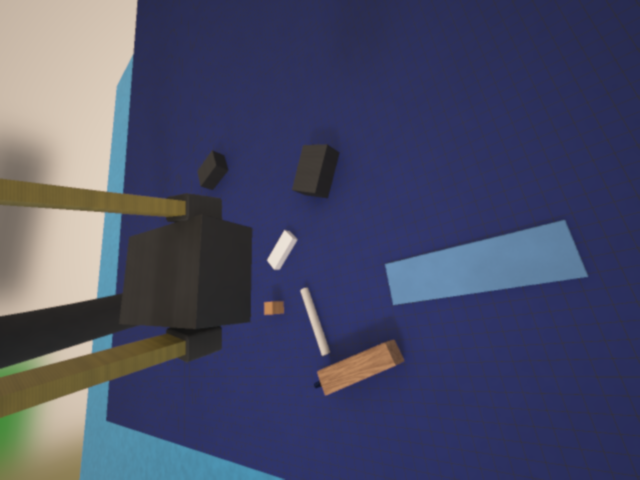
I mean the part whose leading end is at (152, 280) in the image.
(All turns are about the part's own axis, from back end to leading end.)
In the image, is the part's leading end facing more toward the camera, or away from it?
Away
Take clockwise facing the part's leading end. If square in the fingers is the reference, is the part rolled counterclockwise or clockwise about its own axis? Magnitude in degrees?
Counterclockwise, 9°
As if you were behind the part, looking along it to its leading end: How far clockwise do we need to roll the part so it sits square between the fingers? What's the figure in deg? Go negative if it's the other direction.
-9
